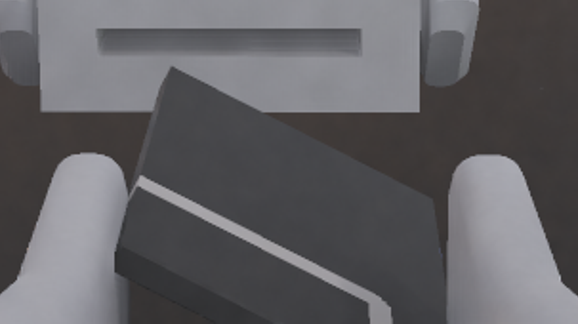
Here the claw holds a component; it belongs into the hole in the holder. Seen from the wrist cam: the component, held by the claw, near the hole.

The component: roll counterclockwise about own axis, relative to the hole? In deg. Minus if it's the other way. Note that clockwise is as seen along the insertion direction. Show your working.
Across its leading end, its midline runs from (165, 75) to (426, 208)
Matched to the hole, that would run from (150, 140) to (444, 144)
So it's rolled about 28° clockwise
So: -28
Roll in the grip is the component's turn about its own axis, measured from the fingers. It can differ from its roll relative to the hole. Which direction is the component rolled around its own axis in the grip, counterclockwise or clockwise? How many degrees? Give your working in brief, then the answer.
Across its leading end, its midline runs from (165, 75) to (426, 208)
Square in the fingers, that would run from (150, 140) to (444, 144)
So it's rolled about 28° clockwise
So: clockwise, 28 deg
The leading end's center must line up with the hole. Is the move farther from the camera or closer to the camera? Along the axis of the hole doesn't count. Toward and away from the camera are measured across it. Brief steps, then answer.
Leading end at (296, 142), hole at (228, 42)
Gap along the axis ≈ 19.1 mm
Pushed straight in, it lands at (295, 62)
Its miss has a component of 16.8 px farther from the camera
Scale that way ≈ 10.21 px/mm
Offset = 16.8 / 10.21 = 1.6 mm
So: closer
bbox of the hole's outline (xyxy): [96, 28, 361, 56]
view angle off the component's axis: 22 deg
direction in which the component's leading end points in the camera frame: [0.06, -0.18, 0.98]
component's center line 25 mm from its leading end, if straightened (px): (299, 290)
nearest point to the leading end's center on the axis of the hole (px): (220, 119)
